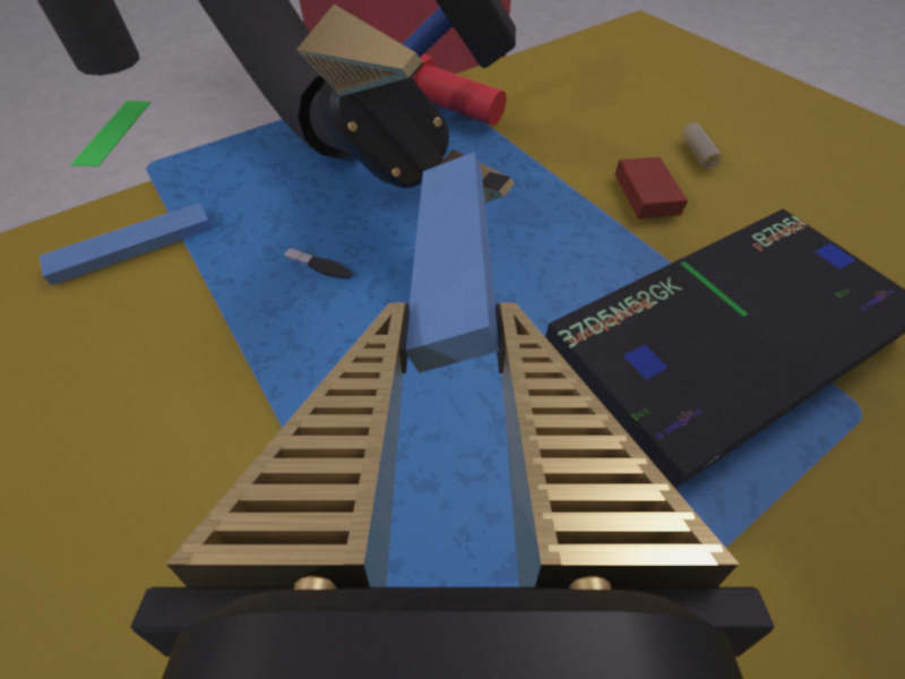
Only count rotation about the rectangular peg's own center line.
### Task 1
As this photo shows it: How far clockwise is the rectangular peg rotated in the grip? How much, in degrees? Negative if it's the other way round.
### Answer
-21
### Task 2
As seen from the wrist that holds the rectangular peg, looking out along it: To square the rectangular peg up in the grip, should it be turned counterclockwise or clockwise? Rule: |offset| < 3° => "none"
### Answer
clockwise
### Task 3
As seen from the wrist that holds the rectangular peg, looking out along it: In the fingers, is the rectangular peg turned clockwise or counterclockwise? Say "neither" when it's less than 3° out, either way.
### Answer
counterclockwise
